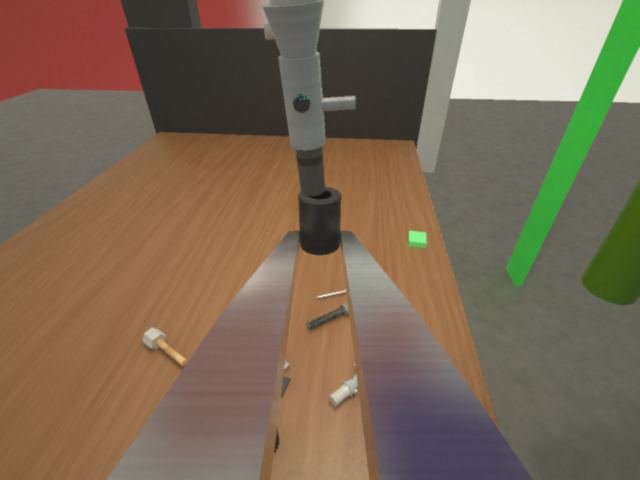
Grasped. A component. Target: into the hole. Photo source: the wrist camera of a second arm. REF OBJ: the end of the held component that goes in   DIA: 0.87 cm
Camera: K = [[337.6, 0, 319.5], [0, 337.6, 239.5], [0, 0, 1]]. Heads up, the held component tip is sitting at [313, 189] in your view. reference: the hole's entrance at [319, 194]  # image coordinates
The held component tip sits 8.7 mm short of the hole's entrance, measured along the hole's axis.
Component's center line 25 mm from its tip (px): [305, 118]
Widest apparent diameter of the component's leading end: 24 px
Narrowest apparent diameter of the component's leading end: 12 px
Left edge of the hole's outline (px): [307, 194]
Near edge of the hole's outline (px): [319, 199]
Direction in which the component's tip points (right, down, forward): [0.08, 0.78, 0.63]
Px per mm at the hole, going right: 2.5
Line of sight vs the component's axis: 60 degrees
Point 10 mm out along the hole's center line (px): [319, 170]
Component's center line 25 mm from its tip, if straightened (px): [311, 115]
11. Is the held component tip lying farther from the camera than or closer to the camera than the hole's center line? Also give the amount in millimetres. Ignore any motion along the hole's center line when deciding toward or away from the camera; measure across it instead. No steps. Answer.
15.9 mm closer
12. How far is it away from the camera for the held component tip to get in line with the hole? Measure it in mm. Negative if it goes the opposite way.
15.9
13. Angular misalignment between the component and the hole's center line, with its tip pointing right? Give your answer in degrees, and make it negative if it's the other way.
4
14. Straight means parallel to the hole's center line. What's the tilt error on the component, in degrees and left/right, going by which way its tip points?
4° right
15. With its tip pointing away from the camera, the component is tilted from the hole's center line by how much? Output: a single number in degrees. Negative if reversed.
8
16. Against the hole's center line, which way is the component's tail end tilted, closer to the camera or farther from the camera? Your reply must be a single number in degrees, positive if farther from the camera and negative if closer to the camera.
-8
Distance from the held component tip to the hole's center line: 16.1 mm
